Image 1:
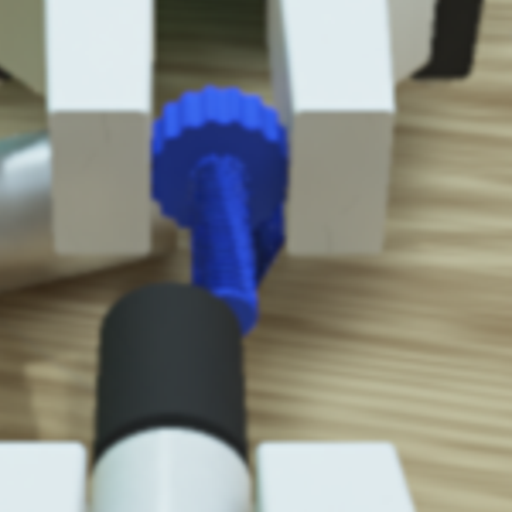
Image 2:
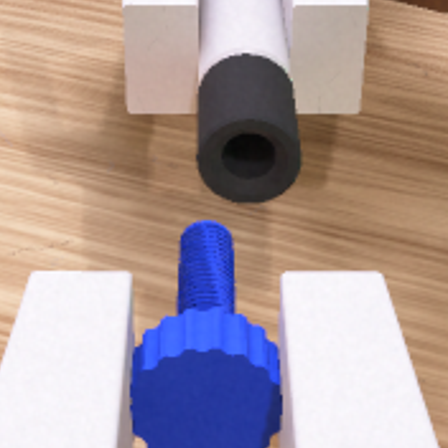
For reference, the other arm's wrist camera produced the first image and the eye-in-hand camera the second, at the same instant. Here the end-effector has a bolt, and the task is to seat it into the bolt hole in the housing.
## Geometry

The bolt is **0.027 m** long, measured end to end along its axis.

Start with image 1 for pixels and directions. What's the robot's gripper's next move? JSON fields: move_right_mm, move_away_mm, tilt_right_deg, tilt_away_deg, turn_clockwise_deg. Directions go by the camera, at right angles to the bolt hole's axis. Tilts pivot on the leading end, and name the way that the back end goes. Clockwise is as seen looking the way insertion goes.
{"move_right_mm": -4.7, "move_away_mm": -5.2, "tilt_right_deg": 0, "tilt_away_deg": 0, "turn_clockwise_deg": 0}
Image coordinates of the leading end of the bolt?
(225, 317)
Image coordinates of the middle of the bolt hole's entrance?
(170, 335)
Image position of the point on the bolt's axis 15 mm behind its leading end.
(220, 216)
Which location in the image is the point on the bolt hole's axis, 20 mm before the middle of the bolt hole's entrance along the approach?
(170, 194)
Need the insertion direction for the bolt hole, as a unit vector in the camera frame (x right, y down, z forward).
[0.00, 0.56, -0.83]
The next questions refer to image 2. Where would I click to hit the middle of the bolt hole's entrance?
(249, 162)
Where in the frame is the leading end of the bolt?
(206, 241)
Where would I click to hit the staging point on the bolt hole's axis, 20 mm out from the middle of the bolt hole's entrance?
(254, 266)
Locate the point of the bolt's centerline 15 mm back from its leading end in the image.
(206, 328)
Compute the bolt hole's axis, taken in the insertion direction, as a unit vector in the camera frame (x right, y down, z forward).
[0.01, -0.44, 0.90]
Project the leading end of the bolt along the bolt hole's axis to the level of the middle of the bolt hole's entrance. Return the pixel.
(206, 199)
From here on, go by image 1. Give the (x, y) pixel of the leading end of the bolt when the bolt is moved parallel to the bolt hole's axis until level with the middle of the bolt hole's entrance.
(227, 381)
